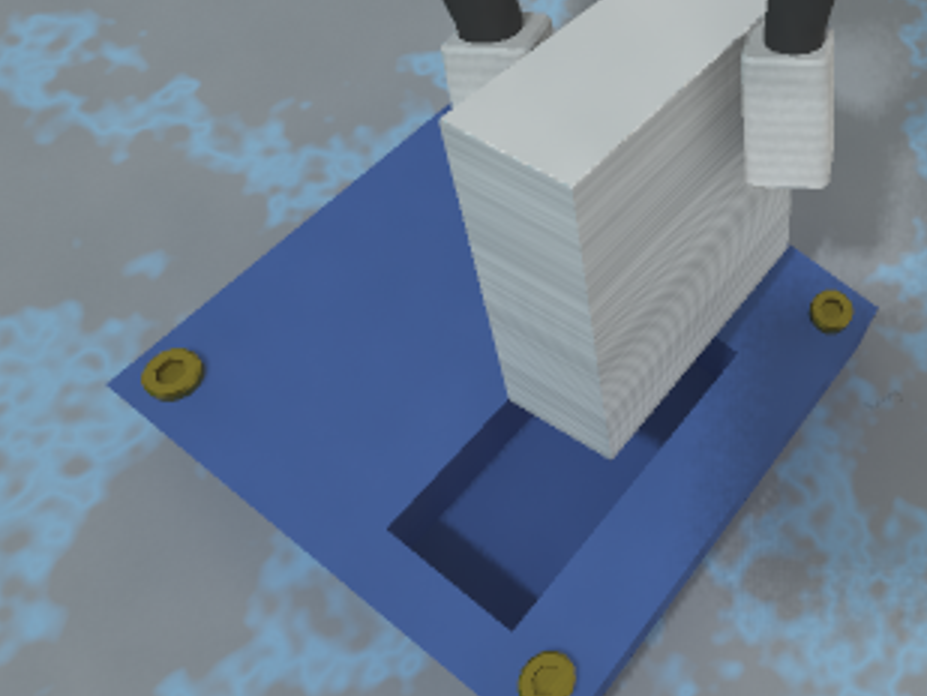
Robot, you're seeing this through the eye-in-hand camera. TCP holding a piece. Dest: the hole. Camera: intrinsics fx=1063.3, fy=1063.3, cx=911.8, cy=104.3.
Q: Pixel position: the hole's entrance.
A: (575, 434)
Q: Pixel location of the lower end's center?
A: (659, 318)
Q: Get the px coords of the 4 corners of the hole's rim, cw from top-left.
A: (628, 271), (738, 353), (511, 632), (385, 529)
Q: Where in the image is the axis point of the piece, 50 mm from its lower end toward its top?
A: (639, 42)
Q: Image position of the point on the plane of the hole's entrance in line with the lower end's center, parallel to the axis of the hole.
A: (657, 338)
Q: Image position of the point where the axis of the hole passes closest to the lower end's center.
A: (573, 416)
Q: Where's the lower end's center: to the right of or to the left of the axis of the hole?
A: Right
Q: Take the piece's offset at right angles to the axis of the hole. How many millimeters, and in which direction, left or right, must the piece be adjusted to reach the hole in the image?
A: 11.1 mm, left
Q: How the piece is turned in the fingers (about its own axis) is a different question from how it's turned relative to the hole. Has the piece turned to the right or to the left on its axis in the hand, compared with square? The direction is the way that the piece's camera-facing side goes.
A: Left
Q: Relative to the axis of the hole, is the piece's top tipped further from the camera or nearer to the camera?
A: Further
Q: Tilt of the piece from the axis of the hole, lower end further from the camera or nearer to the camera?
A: Nearer
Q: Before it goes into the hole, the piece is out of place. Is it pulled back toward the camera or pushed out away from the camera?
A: Pushed out
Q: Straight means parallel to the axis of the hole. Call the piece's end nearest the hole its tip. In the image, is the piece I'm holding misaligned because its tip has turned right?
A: Yes
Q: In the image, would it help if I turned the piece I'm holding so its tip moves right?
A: No
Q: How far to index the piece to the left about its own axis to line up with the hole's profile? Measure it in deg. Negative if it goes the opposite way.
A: 3
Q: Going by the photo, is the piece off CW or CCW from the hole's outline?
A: It's off 3° CCW.
